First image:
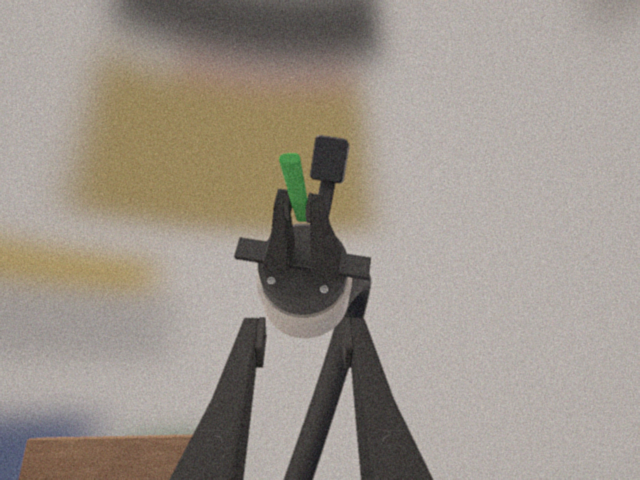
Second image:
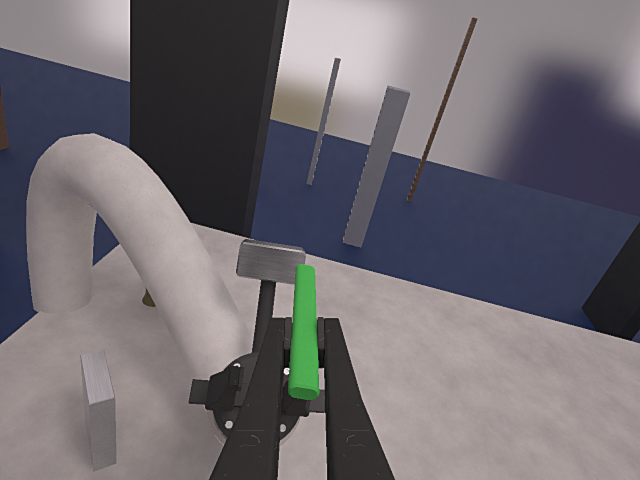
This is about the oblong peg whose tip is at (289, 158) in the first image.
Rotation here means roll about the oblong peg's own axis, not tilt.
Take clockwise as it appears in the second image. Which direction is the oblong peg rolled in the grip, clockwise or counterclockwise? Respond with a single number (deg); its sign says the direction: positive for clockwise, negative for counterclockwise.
11
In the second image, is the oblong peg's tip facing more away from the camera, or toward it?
away
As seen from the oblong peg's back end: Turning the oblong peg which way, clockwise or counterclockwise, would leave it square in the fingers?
counterclockwise
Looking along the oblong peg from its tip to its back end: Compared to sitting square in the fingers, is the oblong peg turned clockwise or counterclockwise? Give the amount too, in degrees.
counterclockwise, 11 deg
